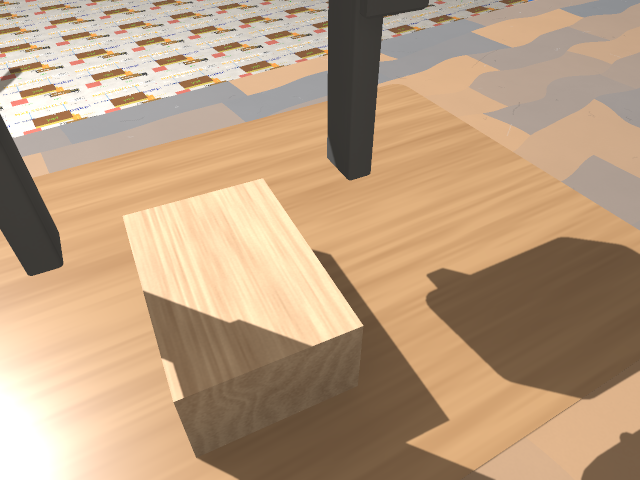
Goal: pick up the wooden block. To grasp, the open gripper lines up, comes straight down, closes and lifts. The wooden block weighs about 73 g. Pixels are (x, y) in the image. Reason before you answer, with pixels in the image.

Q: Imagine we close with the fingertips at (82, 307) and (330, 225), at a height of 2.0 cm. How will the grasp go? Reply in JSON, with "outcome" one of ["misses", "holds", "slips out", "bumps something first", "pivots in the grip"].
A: Way in: clear.
The fingers overlap it by 1.1 cm from their tips.
Width at the pads: 5.1 cm
Once gripped, the pads press on it head-on.
Weight: about 73 g
Center of mass: (234, 296), 1.3 cm horizontally from the middle of where it's gripped
The pads can hold that.
Answer: {"outcome": "holds"}
